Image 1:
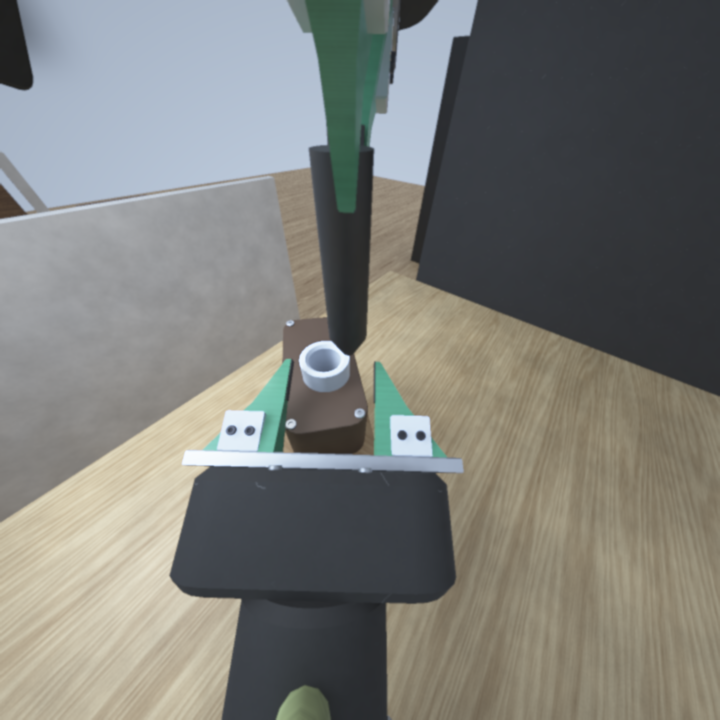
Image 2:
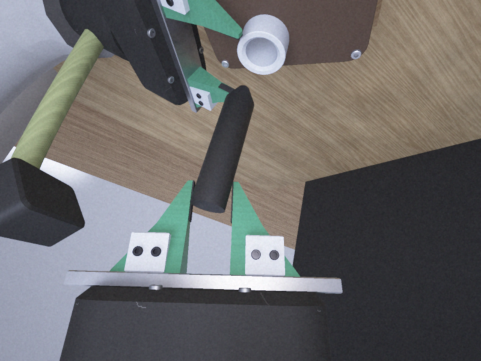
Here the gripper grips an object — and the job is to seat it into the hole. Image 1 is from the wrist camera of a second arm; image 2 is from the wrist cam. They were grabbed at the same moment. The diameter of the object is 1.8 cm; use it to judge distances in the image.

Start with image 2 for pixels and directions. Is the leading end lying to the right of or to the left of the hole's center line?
left
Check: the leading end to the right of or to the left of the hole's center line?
left
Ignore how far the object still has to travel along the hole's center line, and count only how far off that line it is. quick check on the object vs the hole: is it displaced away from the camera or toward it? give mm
away from the camera, 15.5 mm
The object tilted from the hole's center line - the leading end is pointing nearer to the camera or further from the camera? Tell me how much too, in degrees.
further, 1.4 degrees
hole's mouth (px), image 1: (324, 357)
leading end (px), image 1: (348, 350)
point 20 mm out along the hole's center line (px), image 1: (321, 330)
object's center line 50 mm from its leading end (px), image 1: (345, 251)
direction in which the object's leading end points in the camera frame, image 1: [-0.01, 0.68, 0.73]
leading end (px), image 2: (243, 89)
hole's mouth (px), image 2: (260, 55)
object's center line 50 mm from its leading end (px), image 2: (222, 158)
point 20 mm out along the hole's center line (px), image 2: (253, 81)
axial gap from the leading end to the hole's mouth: 13.8 mm
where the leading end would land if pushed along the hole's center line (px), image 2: (248, 73)
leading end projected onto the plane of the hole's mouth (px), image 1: (348, 368)
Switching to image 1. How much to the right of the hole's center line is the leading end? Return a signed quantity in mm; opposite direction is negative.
+13.0
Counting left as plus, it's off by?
-13.0 mm
